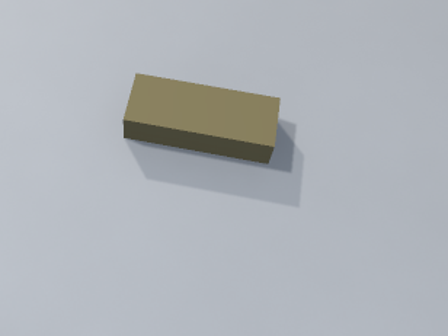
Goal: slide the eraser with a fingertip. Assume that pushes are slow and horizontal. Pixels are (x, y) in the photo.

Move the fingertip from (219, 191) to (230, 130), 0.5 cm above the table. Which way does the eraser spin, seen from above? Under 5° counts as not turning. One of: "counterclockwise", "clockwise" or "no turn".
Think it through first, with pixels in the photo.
In the photo, it goes mostly up.
The center of mass is at (201, 118).
The push's line passes right of the center of mass.
Pushing up, right of the center of mass, turns it counterclockwise.
Answer: counterclockwise
